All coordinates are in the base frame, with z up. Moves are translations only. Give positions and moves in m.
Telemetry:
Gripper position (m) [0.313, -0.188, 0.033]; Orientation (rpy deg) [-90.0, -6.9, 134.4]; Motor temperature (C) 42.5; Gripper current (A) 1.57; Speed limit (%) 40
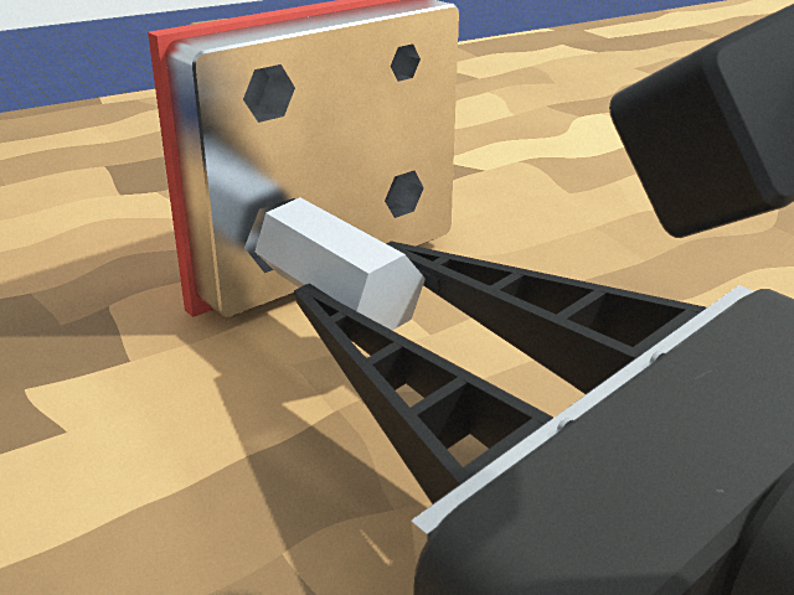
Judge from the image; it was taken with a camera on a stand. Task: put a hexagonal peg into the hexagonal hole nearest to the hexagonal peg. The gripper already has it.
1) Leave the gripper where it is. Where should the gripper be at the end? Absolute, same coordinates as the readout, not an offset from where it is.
[0.313, -0.188, 0.033]
